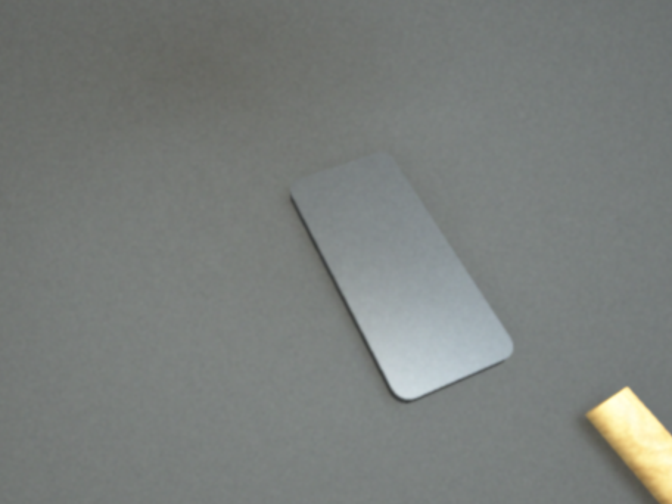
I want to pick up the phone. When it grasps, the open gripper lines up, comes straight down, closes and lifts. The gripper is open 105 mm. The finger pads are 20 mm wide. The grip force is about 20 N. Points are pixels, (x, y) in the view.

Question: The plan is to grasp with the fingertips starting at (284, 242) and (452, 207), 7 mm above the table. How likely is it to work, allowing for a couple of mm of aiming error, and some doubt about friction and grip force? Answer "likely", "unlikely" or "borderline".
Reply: borderline
